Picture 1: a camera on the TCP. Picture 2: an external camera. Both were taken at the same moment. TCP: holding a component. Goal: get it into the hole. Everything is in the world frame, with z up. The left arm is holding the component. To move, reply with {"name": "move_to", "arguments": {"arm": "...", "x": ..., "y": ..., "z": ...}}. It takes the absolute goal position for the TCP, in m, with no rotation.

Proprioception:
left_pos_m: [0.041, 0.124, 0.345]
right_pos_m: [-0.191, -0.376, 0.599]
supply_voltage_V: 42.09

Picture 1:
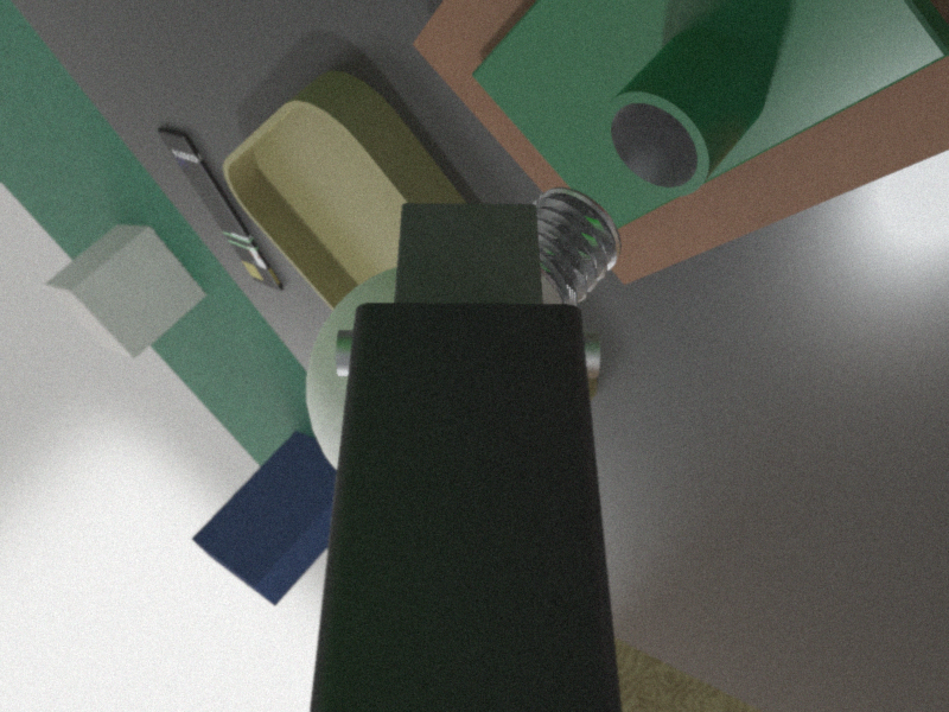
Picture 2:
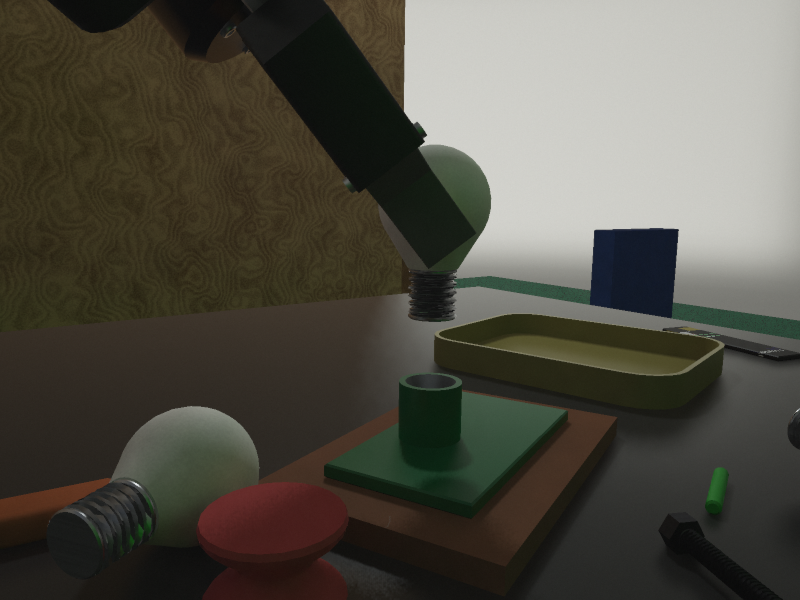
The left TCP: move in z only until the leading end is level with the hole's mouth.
{"name": "move_to", "arguments": {"arm": "left", "x": 0.041, "y": 0.124, "z": 0.323}}
